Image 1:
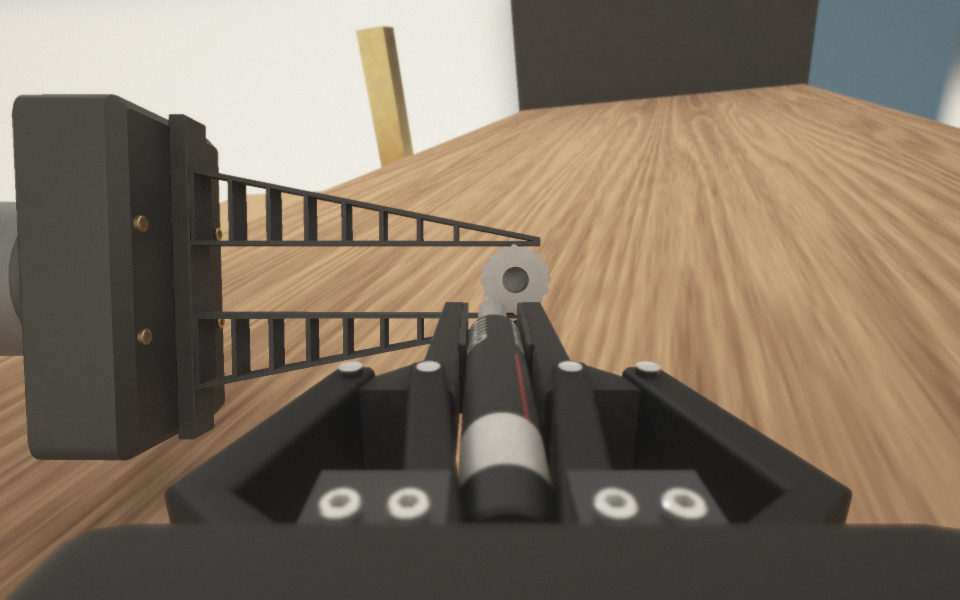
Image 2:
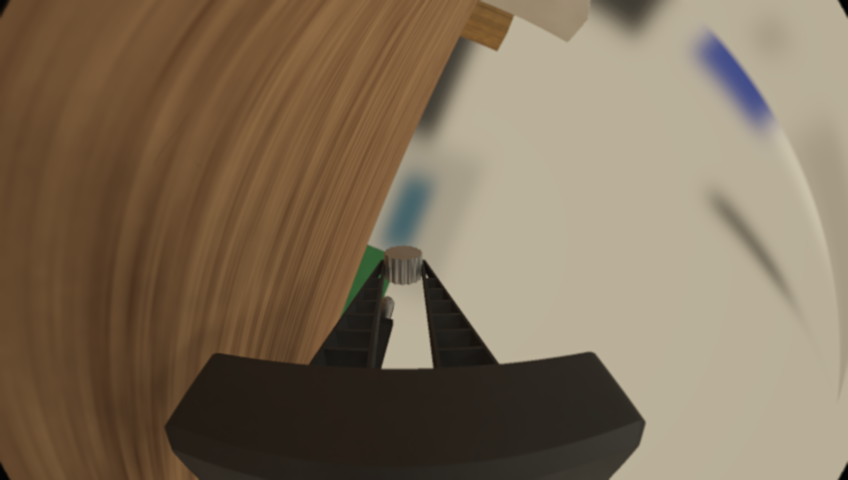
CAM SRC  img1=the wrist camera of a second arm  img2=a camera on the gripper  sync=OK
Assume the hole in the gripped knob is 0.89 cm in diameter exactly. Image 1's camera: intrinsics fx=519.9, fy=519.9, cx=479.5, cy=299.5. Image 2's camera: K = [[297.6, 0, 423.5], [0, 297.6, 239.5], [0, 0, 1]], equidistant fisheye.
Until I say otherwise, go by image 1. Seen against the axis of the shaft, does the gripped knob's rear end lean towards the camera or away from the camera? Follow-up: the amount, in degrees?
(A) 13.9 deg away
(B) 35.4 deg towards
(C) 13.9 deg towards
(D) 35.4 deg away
A

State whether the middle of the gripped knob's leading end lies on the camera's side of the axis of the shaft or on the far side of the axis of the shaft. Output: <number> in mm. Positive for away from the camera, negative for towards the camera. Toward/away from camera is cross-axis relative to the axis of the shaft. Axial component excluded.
-5
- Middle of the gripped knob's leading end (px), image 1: (515, 280)
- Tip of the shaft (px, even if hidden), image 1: (491, 310)
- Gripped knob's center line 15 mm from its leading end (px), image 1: (513, 279)
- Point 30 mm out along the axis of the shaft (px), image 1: (490, 284)
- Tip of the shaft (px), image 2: (388, 298)
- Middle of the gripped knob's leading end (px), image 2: (403, 276)
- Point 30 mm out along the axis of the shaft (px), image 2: (399, 255)
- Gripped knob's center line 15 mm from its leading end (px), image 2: (403, 254)
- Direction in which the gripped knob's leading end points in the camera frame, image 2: [-0.03, 0.94, 0.33]
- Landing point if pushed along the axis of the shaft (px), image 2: (398, 293)
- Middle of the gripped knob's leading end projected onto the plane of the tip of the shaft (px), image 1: (518, 290)

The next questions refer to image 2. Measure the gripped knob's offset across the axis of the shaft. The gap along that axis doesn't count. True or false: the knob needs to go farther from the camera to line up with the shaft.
False

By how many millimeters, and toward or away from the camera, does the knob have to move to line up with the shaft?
9 mm toward the camera.
